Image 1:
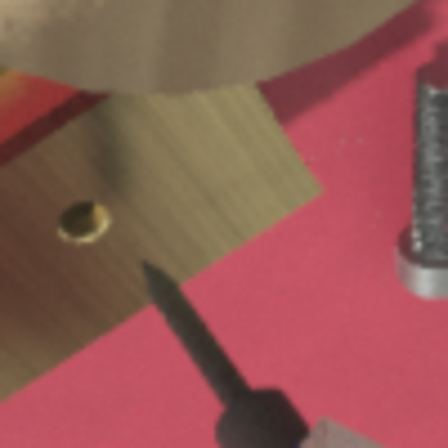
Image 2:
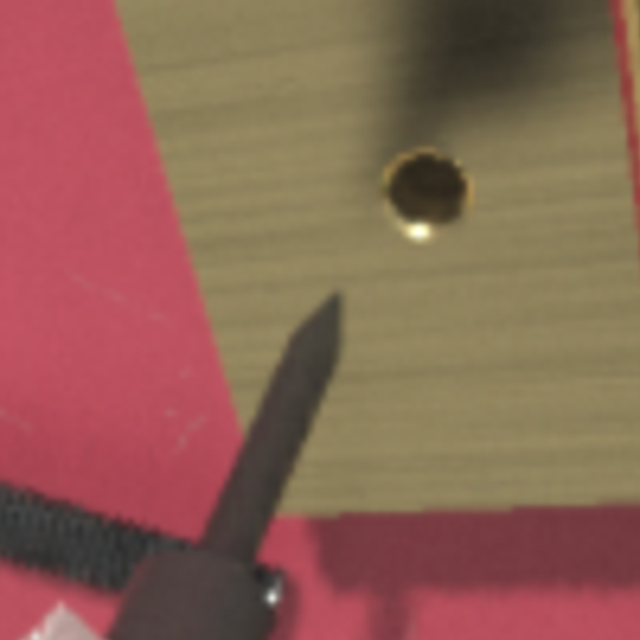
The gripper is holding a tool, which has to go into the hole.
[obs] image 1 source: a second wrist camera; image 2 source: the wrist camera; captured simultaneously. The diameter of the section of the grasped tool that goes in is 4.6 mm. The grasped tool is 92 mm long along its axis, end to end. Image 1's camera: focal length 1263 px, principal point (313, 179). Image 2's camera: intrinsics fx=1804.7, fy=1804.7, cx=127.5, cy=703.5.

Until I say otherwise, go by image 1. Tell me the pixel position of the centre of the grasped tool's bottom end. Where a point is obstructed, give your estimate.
(142, 260)
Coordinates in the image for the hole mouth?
(83, 222)
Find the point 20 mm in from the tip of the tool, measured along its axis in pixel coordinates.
(200, 345)
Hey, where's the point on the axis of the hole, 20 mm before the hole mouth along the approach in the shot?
(117, 308)
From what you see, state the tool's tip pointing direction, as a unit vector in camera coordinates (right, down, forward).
[-0.50, -0.55, 0.67]
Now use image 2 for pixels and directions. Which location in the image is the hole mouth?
(426, 195)
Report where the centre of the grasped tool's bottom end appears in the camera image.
(339, 292)
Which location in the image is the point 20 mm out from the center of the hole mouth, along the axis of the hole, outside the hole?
(372, 326)
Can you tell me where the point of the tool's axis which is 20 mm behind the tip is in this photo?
(267, 457)
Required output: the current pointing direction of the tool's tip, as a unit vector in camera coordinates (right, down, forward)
[0.34, -0.77, 0.54]
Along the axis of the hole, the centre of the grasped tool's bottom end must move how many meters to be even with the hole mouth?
0.007 m
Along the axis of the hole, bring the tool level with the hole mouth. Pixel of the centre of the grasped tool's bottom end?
(358, 250)
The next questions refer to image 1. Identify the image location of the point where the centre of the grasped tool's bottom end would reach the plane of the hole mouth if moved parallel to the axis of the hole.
(130, 232)
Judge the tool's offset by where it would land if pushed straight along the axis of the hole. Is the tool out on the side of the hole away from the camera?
Yes
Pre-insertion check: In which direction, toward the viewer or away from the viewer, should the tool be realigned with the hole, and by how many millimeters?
Toward the viewer, 5 mm
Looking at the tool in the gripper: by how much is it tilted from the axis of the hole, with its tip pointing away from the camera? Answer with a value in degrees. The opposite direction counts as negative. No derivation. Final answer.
-2
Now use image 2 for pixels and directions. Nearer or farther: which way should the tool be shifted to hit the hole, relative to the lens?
Nearer
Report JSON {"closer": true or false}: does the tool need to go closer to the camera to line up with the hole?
{"closer": true}
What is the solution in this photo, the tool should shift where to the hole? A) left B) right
B
